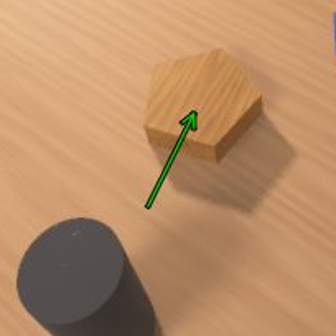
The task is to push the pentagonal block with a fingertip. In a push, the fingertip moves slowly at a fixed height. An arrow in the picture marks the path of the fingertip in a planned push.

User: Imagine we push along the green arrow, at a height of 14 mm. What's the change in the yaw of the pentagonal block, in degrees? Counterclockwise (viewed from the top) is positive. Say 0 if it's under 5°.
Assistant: 0
